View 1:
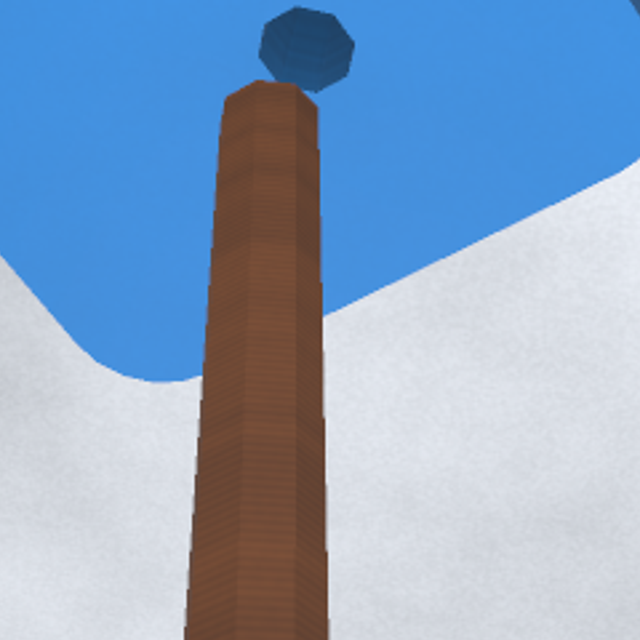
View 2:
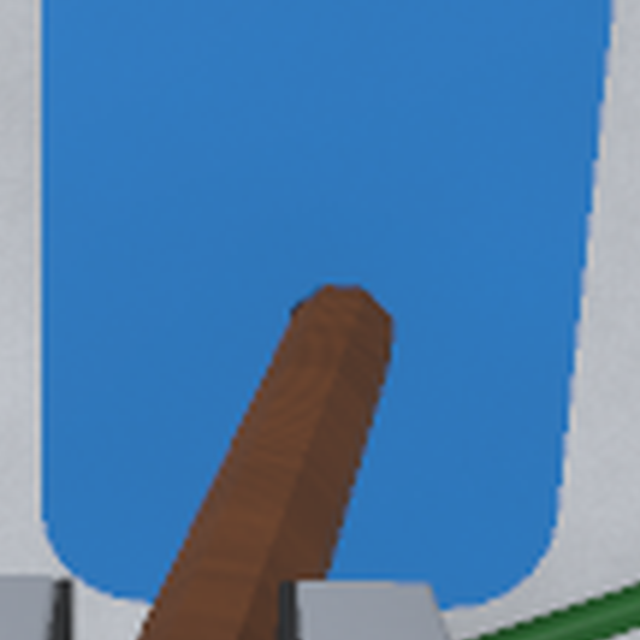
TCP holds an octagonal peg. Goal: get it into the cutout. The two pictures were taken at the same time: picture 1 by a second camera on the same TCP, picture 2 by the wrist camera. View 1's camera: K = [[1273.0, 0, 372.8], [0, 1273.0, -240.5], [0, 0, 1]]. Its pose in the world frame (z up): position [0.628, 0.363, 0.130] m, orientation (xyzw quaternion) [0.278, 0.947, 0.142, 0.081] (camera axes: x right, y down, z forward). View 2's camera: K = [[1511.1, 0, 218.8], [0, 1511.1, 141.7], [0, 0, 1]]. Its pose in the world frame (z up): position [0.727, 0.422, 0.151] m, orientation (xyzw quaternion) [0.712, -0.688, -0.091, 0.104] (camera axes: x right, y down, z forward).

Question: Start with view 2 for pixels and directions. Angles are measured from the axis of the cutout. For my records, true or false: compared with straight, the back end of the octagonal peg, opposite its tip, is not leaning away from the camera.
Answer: True
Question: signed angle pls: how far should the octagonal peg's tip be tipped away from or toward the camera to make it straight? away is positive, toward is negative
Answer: -4°
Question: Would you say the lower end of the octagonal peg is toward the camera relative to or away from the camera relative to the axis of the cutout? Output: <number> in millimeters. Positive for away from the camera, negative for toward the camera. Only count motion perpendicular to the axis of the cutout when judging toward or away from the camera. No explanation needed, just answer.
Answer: -3.0
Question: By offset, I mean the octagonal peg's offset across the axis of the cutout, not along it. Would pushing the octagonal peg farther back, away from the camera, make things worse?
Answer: No
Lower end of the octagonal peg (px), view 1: (269, 116)
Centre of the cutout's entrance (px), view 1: (306, 50)
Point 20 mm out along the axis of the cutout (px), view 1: (274, 185)
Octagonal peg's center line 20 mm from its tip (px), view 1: (264, 315)
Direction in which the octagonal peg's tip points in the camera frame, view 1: [-0.05, -0.50, 0.87]
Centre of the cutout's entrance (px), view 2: (336, 329)
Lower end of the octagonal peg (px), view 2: (343, 333)
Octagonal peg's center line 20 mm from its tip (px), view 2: (303, 438)
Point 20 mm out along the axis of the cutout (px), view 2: (360, 433)
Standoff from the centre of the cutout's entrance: 7.9 mm
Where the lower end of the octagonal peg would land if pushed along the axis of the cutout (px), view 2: (335, 297)
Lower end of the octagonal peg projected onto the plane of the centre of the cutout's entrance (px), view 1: (281, 67)
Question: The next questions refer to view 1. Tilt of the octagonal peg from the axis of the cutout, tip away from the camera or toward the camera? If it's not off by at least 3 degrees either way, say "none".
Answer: Toward
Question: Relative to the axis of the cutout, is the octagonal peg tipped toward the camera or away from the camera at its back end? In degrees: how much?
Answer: 10 degrees away
